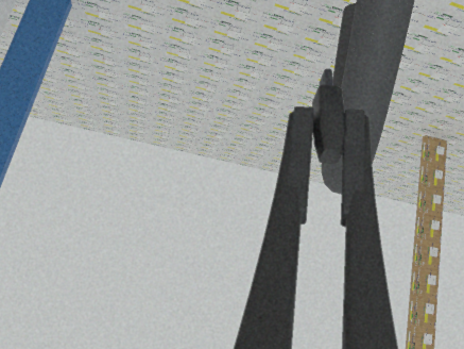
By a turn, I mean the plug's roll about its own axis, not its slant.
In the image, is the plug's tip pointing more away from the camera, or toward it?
Away

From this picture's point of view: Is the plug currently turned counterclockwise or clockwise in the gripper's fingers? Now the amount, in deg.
Clockwise, 13.0°
